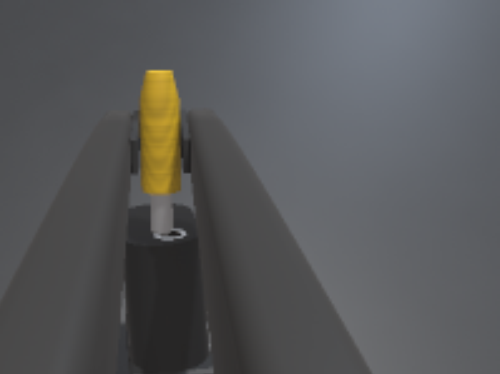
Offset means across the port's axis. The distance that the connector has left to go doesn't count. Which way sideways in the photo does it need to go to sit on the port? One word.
right

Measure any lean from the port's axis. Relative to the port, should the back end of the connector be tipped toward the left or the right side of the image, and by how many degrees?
Toward the left side, 3 degrees

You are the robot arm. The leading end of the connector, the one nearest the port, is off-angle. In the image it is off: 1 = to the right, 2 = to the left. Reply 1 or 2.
2

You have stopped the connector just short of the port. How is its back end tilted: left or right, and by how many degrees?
Right, 3°

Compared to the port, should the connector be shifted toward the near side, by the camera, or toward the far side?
Toward the far side, 10 mm.

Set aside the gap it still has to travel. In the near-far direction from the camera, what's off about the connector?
It's too near the camera.

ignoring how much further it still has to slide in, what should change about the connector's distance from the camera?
make it farther
